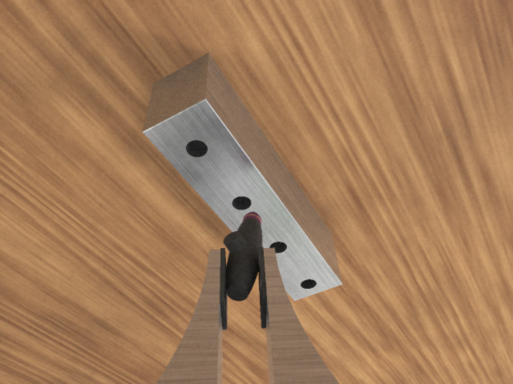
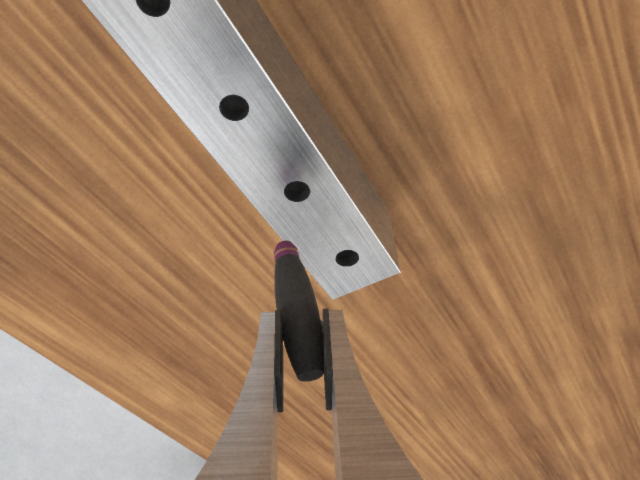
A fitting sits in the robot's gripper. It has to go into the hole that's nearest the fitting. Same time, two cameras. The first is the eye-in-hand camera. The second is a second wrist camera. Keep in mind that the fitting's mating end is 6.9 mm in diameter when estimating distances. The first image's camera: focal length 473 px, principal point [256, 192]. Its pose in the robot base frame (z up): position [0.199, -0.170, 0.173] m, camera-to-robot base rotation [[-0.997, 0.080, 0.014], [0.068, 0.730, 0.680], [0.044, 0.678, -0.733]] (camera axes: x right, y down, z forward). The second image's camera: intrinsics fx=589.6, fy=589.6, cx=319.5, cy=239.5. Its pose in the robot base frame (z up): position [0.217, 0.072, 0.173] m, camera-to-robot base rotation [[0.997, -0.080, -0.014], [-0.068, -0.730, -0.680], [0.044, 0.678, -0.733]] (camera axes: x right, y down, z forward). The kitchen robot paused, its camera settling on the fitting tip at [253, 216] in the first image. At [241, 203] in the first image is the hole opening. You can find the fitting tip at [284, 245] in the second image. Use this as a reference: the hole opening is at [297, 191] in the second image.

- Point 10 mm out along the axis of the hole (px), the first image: [242, 220]
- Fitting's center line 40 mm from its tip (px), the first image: [237, 292]
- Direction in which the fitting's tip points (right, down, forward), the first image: [0.11, -0.53, 0.84]
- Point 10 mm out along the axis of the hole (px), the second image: [297, 213]
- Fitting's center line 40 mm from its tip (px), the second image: [310, 374]
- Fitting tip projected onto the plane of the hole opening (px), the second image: [284, 211]
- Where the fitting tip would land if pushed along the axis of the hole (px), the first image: [251, 189]
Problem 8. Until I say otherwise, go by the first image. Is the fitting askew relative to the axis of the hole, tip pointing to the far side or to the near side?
Far side
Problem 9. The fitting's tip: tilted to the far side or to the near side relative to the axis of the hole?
Far side
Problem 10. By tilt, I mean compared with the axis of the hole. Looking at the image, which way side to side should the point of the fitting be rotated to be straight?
Left
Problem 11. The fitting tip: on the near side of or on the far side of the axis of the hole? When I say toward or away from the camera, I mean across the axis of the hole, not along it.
Near side
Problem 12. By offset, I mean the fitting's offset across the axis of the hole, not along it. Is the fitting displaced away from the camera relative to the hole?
No
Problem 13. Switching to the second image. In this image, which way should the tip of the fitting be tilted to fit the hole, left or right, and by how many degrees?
Right, 9 degrees
